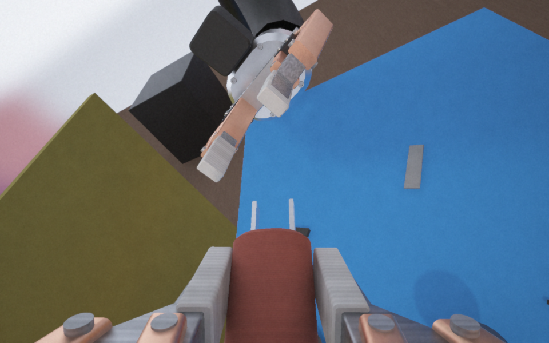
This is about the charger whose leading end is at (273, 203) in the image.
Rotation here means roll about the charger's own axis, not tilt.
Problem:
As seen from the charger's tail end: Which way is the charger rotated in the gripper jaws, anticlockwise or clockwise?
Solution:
anticlockwise
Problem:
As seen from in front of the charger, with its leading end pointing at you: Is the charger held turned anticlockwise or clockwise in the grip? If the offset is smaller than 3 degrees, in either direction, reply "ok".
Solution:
clockwise
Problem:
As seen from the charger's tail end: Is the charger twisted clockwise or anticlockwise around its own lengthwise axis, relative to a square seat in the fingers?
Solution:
anticlockwise
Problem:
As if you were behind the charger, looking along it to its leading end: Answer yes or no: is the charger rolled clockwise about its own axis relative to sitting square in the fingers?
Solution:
no
